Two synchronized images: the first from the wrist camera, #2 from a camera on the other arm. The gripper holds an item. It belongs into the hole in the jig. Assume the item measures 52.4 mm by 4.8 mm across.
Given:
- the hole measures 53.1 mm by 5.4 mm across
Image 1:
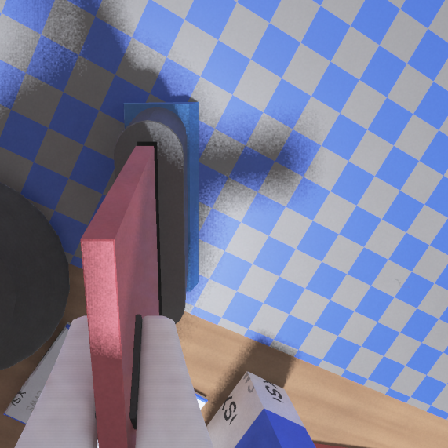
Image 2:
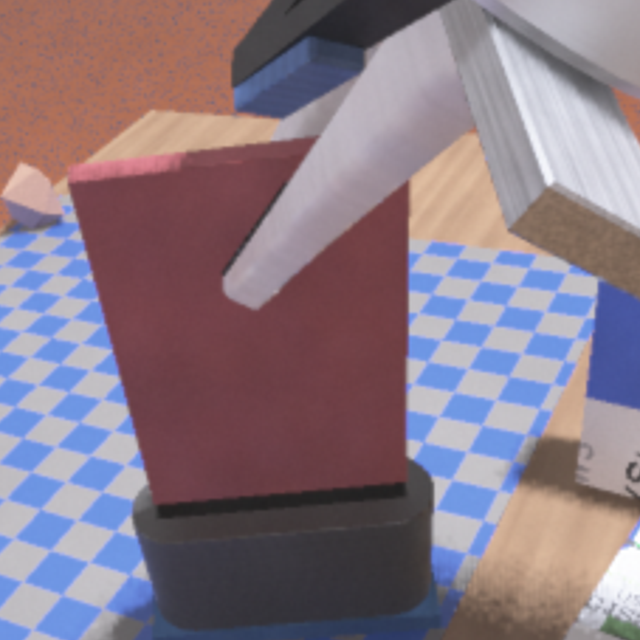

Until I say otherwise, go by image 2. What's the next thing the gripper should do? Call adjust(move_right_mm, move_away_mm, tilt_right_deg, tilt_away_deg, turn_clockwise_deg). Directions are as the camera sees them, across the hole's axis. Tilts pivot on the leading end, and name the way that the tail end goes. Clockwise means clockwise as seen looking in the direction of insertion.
adjust(0.0, 0.2, 0, 0, 0)
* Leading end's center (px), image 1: (148, 239)
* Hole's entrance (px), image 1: (150, 234)
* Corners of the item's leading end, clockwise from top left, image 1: (135, 145), (153, 145), (159, 321), (143, 321)
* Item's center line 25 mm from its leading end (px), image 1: (140, 271)
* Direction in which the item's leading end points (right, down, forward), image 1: [0.00, -0.41, 0.91]
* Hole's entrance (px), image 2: (280, 498)
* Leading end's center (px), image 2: (278, 485)
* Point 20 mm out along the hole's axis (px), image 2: (271, 434)
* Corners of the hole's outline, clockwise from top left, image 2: (156, 499), (404, 477), (408, 497), (156, 519)
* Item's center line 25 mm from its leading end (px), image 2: (267, 400)
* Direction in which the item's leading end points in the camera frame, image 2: [0.13, 0.65, 0.75]
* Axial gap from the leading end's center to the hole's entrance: 4.6 mm
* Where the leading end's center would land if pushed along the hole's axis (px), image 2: (280, 499)
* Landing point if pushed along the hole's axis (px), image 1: (149, 234)
